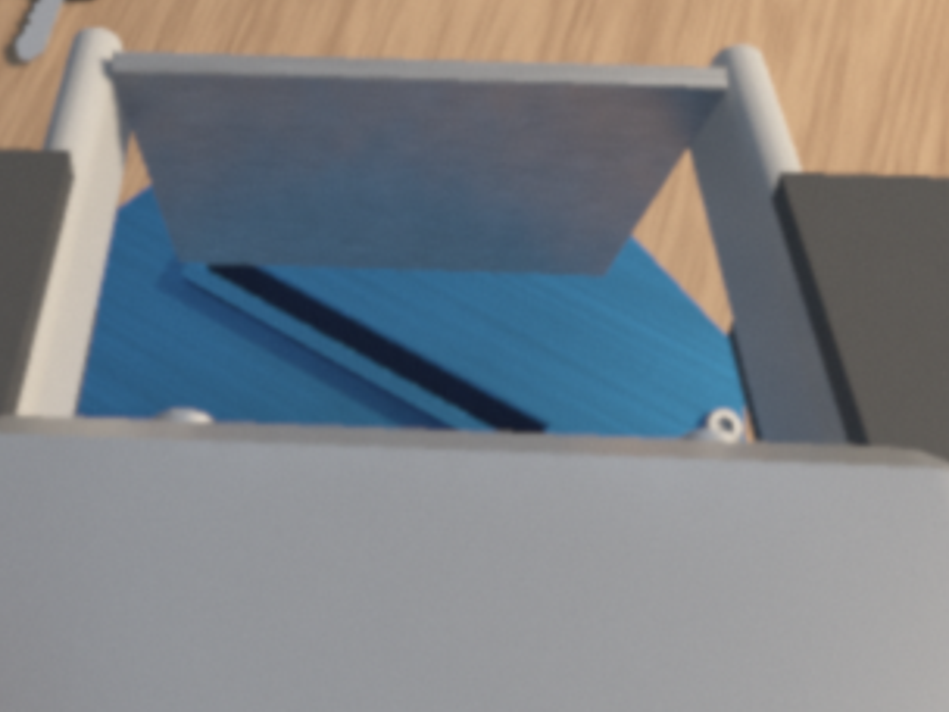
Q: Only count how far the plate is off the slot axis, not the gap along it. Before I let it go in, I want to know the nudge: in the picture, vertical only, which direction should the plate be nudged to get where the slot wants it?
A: Down
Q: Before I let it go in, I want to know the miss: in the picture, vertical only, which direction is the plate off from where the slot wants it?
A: Up
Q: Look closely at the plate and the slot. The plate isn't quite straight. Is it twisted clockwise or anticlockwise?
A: anticlockwise
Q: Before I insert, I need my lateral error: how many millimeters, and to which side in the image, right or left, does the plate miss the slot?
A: 1.5 mm, right
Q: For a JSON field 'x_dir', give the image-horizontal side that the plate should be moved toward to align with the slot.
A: left
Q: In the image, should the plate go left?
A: Yes
